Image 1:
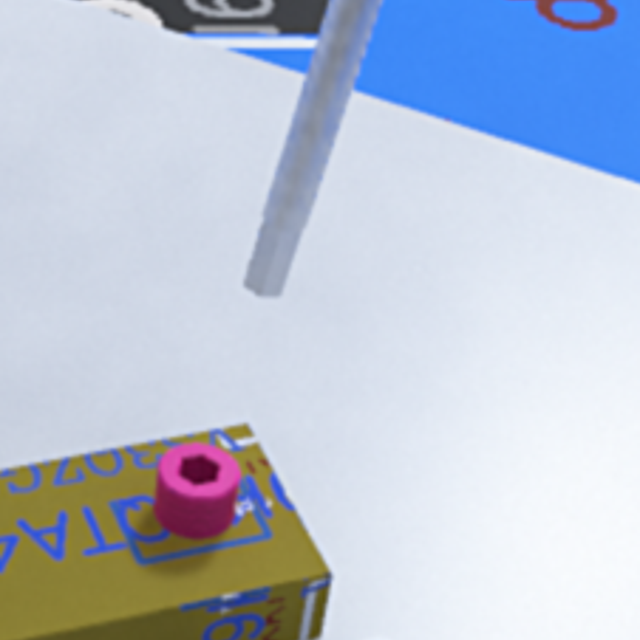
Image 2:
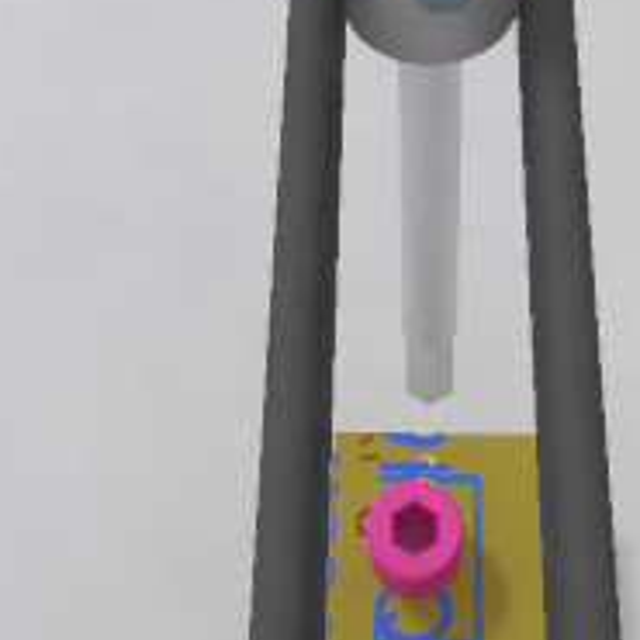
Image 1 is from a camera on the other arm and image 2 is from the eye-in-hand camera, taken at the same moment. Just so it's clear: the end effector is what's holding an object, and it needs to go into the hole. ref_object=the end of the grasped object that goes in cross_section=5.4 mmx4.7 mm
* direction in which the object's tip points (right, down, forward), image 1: [-0.23, 0.73, 0.64]
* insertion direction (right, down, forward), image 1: [-0.07, 0.72, 0.69]
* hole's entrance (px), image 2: (415, 528)
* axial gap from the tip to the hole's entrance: 30.9 mm
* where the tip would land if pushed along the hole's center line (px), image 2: (432, 485)
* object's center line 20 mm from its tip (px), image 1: (308, 146)
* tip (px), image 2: (429, 382)
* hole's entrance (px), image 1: (199, 469)
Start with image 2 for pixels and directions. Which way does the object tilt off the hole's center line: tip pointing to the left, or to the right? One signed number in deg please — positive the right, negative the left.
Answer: -1.0
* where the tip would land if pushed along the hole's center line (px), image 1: (237, 472)
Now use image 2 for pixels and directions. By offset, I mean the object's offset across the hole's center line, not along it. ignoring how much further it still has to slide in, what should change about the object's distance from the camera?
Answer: make it closer
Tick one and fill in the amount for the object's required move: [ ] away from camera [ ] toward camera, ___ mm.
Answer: Toward camera, 4.5 mm
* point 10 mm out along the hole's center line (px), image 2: (413, 498)
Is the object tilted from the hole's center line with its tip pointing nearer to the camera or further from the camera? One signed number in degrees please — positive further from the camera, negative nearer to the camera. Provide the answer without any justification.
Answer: -9.4
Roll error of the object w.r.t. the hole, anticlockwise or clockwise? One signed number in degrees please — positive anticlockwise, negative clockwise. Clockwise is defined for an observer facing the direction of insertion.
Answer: 1.0
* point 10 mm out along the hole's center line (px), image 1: (205, 412)
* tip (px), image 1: (262, 286)
